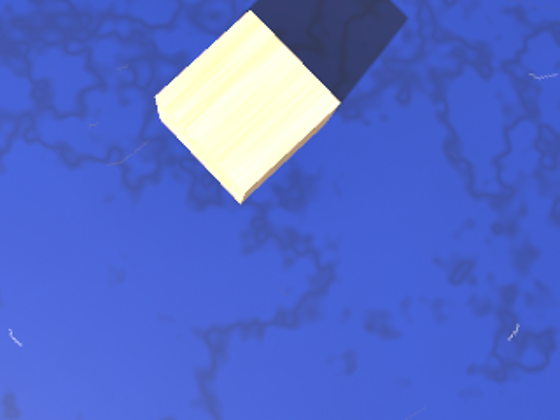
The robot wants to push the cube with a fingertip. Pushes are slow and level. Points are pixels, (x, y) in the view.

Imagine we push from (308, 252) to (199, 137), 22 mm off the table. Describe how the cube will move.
It slides, and turns clockwise by about 45° (seen from above).
